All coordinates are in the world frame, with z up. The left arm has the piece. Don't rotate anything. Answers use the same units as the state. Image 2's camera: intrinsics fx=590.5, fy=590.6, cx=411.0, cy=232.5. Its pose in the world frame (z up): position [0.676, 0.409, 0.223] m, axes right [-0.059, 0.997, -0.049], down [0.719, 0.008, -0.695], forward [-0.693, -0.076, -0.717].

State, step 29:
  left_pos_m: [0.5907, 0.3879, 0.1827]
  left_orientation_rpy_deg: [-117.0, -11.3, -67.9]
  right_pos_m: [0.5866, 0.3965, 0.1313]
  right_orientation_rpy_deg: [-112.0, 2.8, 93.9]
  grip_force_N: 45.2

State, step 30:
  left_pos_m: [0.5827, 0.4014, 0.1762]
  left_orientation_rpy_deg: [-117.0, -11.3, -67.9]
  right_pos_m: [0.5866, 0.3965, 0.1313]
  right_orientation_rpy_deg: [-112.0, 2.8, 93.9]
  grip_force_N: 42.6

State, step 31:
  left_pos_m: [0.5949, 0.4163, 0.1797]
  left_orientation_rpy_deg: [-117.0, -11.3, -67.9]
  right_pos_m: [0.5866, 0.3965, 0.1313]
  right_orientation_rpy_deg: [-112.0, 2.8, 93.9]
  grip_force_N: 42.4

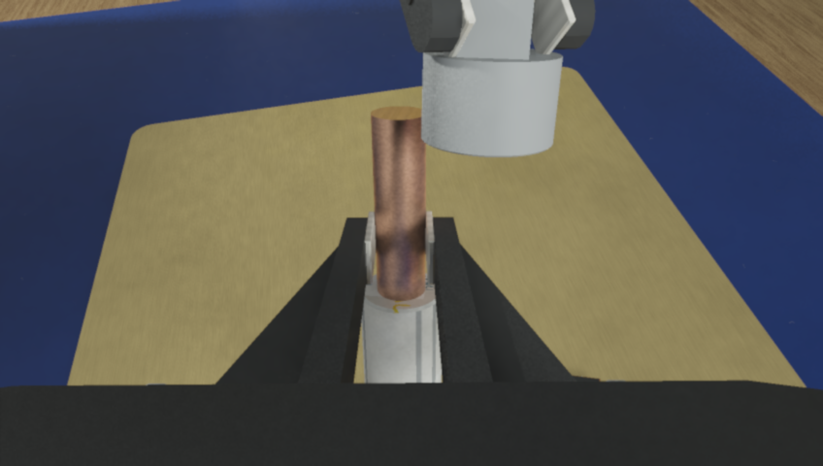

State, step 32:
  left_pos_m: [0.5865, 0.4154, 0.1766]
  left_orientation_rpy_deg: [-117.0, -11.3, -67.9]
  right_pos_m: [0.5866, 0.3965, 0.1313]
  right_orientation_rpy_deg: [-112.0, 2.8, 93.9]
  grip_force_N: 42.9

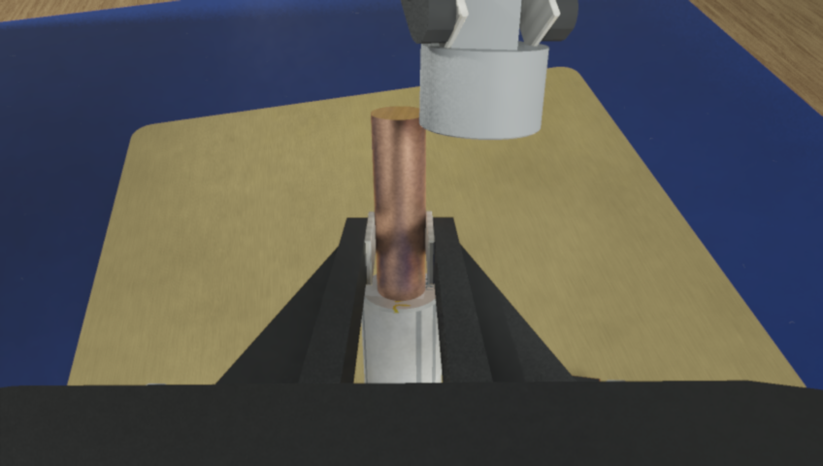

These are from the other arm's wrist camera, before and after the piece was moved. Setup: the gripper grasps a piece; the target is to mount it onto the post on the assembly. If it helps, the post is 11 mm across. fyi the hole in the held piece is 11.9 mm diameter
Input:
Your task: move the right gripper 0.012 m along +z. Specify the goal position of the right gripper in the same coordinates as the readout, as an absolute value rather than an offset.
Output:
[0.5866, 0.3965, 0.1433]
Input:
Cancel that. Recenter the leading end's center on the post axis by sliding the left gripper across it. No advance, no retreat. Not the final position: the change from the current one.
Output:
[-0.0104, -0.0155, -0.0035]
